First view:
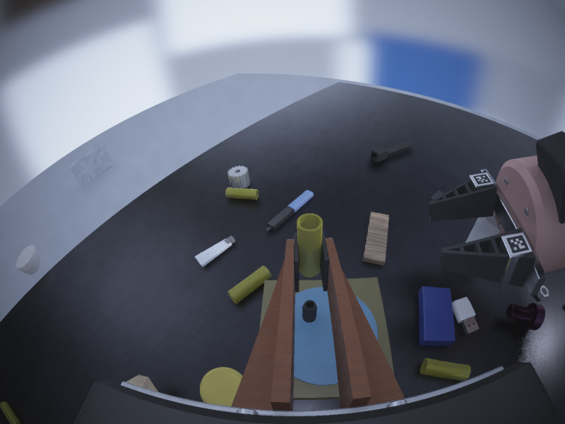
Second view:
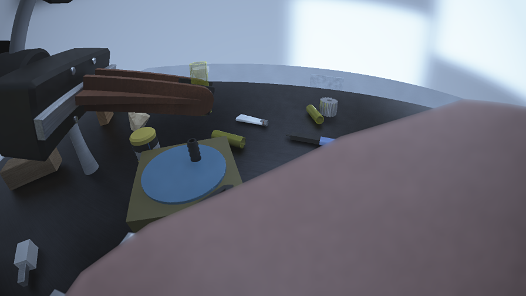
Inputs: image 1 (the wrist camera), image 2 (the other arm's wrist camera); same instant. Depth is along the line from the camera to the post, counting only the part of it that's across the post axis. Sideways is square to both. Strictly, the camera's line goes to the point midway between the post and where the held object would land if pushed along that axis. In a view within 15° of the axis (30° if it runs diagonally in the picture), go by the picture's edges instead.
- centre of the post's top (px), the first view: (309, 305)
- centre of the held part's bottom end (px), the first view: (309, 268)
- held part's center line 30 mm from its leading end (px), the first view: (309, 231)
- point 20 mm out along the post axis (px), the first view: (310, 288)
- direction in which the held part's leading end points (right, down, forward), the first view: [0.07, 0.76, 0.64]
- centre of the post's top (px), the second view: (191, 140)
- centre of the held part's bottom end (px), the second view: (203, 112)
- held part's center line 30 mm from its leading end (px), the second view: (198, 71)
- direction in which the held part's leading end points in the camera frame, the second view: [0.00, 0.84, 0.55]
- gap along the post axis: 21 mm
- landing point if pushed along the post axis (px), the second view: (207, 137)
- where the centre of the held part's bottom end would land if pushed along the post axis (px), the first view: (309, 287)
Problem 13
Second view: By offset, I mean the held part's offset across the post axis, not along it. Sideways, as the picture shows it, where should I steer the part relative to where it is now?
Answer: Further left
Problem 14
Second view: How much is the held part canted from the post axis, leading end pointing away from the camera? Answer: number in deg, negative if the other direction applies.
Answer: 0
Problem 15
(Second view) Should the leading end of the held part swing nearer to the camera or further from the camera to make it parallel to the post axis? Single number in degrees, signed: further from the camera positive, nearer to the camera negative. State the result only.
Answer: 0
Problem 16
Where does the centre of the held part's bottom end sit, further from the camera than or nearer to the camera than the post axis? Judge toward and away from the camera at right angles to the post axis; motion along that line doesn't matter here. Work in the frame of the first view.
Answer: further
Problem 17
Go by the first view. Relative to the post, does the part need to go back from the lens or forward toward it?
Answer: Forward toward the lens, 12 mm.
